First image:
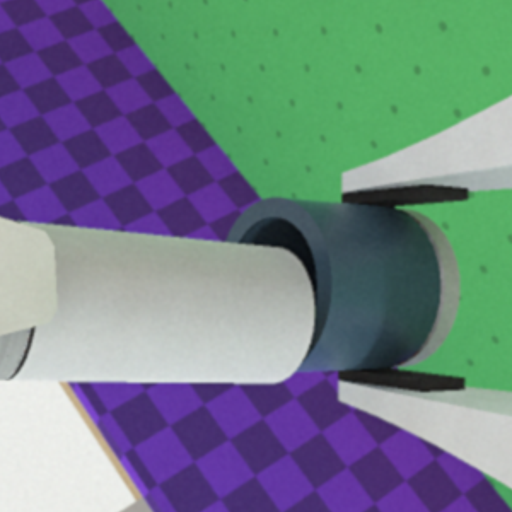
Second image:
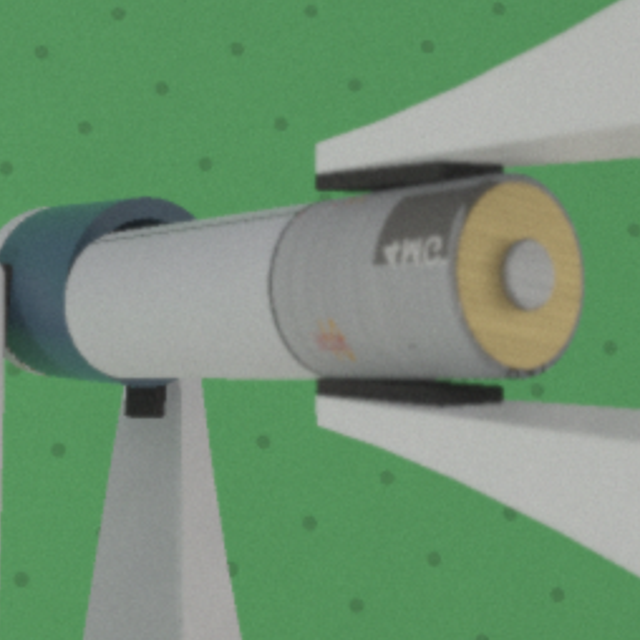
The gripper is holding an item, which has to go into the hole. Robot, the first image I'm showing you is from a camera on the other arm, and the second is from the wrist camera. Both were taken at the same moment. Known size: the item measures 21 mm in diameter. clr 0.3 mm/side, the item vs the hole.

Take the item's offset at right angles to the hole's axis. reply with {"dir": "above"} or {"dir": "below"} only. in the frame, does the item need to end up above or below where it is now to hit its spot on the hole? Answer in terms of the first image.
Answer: {"dir": "above"}
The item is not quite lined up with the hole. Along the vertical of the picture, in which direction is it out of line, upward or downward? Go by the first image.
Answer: Downward
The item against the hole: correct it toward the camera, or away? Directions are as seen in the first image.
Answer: away
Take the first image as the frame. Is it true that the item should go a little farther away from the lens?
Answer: Yes
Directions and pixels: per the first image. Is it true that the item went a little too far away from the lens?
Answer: No
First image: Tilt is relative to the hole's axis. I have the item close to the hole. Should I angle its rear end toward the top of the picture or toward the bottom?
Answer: Bottom
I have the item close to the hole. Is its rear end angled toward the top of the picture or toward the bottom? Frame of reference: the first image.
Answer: Top
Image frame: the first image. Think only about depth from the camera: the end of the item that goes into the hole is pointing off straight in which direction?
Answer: Toward the camera
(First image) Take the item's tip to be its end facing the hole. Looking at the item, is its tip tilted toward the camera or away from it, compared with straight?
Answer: toward
